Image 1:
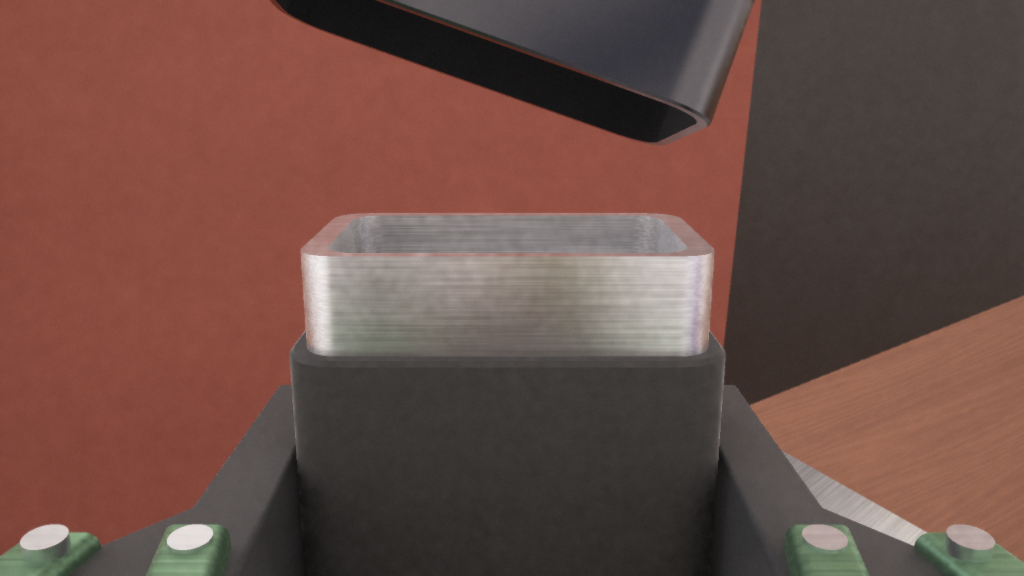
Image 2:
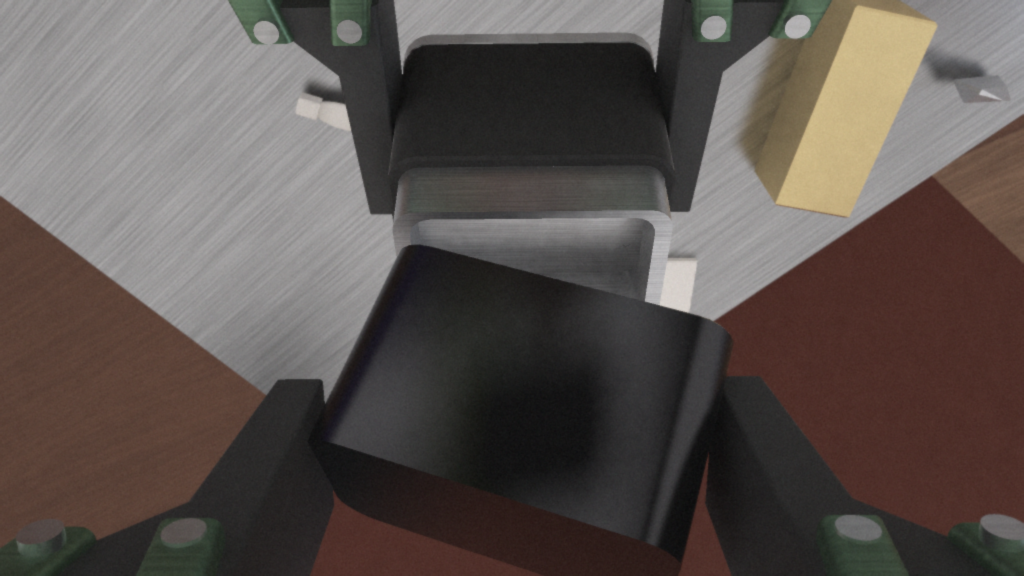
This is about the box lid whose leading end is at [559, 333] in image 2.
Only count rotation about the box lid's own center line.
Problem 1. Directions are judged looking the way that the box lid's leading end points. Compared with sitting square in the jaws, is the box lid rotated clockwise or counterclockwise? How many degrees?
2° counterclockwise

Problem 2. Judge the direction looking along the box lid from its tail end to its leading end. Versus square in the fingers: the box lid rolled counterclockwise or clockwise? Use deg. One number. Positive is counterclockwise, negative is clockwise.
2

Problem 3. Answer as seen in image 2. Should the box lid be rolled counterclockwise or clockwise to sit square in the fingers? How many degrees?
2° clockwise

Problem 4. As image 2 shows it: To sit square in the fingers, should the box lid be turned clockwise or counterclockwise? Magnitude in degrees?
2° clockwise
